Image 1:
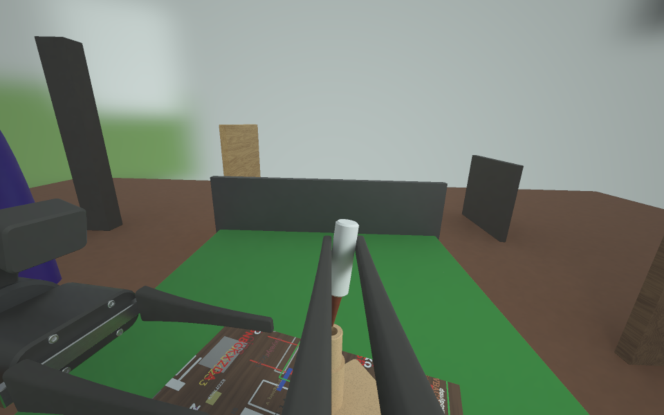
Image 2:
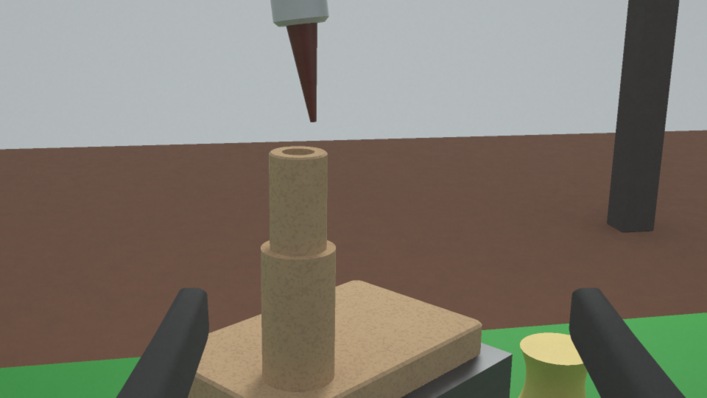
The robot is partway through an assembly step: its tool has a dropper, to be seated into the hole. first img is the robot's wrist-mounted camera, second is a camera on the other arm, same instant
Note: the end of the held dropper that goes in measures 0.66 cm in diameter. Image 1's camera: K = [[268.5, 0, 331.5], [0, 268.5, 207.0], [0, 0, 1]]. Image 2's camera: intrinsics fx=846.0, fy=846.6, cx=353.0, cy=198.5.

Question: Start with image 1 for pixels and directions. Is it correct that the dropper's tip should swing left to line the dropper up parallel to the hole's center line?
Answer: No

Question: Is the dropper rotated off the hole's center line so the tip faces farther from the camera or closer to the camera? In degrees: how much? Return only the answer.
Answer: 6 deg closer

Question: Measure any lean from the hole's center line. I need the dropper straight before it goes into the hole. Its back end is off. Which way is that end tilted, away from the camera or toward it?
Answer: Away from the camera.

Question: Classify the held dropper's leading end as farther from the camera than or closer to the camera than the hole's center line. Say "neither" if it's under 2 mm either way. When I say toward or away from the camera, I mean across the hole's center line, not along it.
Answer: Closer

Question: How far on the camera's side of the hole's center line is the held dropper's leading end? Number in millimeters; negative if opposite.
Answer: 3
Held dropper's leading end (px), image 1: (331, 326)
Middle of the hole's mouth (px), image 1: (331, 331)
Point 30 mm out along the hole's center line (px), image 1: (332, 285)
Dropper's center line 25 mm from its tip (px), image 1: (338, 284)
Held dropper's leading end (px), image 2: (313, 122)
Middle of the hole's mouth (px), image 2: (298, 151)
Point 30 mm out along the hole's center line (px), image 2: (298, 7)
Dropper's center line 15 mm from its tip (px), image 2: (304, 50)
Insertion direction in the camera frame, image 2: [-0.02, 0.97, 0.26]
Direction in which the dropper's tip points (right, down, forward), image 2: [0.11, 0.98, 0.18]
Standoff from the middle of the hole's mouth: 6 mm
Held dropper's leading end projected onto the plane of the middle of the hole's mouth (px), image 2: (313, 151)
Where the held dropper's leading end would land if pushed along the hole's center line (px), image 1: (331, 335)

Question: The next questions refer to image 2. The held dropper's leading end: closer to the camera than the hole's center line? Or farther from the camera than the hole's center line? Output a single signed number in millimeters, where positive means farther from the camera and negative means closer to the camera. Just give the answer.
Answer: 1

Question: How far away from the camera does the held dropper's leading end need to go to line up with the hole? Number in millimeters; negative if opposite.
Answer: -1
